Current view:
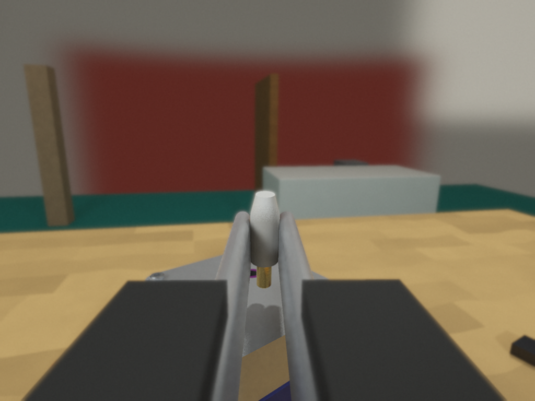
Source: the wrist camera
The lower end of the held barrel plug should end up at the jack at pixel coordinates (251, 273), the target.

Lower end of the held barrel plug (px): [263, 285]
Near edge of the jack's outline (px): [251, 276]
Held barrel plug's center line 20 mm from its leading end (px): [264, 237]
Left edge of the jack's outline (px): [245, 273]
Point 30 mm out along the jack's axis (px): [251, 208]
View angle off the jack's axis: 64°
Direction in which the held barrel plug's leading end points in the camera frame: [-0.02, 0.93, 0.37]
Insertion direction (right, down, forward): [-0.02, 0.97, 0.24]
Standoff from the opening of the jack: 6.9 mm
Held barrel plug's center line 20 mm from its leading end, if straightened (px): [264, 234]
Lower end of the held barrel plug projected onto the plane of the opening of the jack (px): [263, 302]
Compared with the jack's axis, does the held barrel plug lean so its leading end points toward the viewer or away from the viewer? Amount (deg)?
Away, 8°
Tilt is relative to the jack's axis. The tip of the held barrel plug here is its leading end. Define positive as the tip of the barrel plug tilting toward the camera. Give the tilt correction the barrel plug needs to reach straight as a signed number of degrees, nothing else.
8
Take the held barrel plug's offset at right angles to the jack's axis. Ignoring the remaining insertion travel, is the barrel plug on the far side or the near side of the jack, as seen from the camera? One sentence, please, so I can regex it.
It is on the near side.
